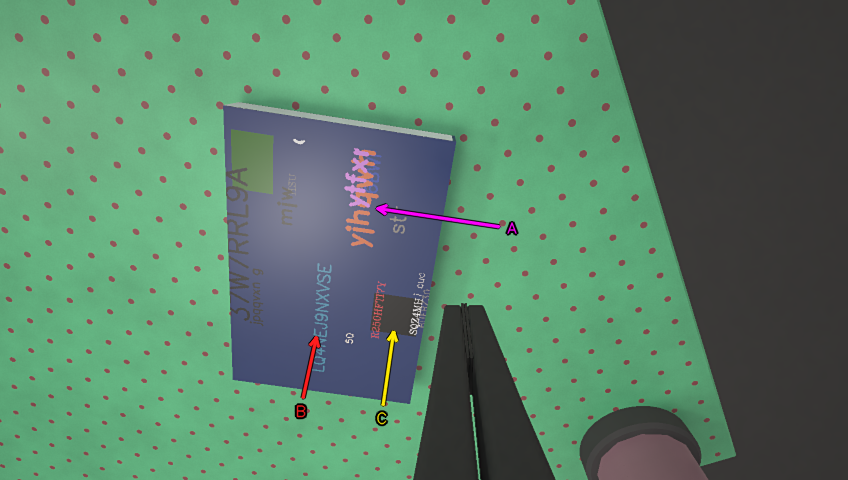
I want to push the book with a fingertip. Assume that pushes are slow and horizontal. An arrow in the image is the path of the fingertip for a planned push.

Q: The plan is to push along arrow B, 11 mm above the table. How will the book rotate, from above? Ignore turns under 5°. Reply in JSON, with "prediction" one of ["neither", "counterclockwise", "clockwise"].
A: {"prediction": "neither"}
